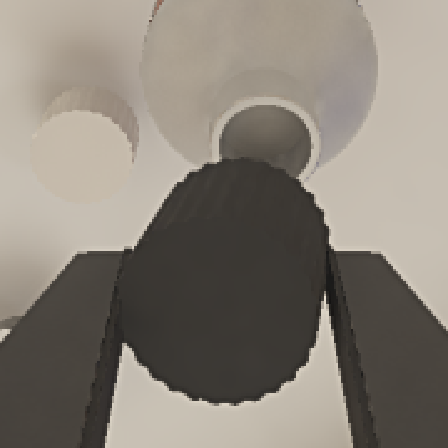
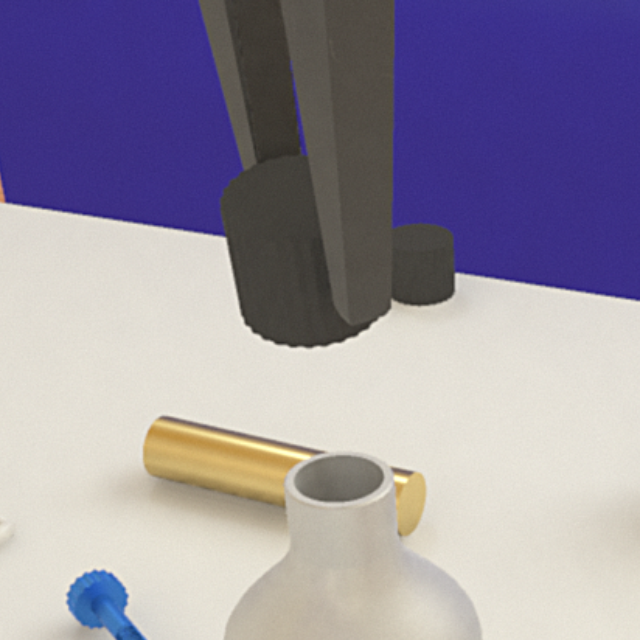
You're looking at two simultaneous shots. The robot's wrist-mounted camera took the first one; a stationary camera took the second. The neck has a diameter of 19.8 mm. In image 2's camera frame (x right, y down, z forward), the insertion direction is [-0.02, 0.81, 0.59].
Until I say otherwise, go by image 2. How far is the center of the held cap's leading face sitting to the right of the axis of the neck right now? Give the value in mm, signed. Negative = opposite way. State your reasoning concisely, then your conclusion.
Leading end at [313, 302], neck at [339, 478]
Gap along the axis ≈ 37.3 mm
Pushed straight on, it lands at [331, 494]
Its miss has a component of 9.3 px to the left
Scale that way ≈ 5.65 px/mm
Offset = 9.3 / 5.65 = 1.6 mm
So: -1.6
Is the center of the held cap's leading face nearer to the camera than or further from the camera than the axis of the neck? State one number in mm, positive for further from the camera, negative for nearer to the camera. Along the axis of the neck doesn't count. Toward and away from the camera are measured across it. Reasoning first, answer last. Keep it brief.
Image 2: leading end at [313, 302], neck at [339, 478]
Image 1: leading end at [242, 240], neck at [265, 147]
Let g be the gap along the axis, d the offset away from image 2's camera, and s the offset to the right in image 2
s ≈ -1.6 mm
In image 2 it looks 29.0 mm out along the axis: 0.85 g + 0.53 d = 29.0
In image 1 it looks -4.1 mm across the axis (right is positive): 0.91 d - 0.41 s = -4.1
Solving: g = 37.4 mm, d = -5.2 mm
So: -5.2
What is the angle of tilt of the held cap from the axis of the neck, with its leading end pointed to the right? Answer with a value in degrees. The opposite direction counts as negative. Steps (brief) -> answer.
Leading end at [313, 302]
20 mm back along its center line: [297, 198]
If it were straight, that would be at [302, 186]
The difference has a component of 6.4 px to the left
At about 6.48 px/mm, that's 6.4 / 6.48 = 1.0 mm
Its back end leans asin(1.0 / 20) = 3° that way, so its leading end points to the right
So: 3
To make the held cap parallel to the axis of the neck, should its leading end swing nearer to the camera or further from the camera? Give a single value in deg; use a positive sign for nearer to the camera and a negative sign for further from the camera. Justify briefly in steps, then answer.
If it were straight, the held cap would be seen about 64° from end-on
It's seen about 53° from end-on
Its back end leans 64 - 53 = 11° nearer to the camera, so its leading end points further from the camera
So: 11
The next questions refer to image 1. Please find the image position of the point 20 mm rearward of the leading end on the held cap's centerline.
[216, 311]
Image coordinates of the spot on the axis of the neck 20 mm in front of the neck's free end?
[269, 201]
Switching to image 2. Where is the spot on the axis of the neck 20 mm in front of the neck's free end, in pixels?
[330, 380]
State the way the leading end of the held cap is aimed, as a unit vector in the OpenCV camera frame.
[0.00, 0.68, 0.74]
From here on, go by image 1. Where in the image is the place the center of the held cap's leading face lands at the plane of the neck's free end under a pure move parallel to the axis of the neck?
[240, 129]
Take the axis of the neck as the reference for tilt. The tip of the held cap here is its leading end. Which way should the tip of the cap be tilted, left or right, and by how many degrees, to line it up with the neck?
Left, 9 degrees
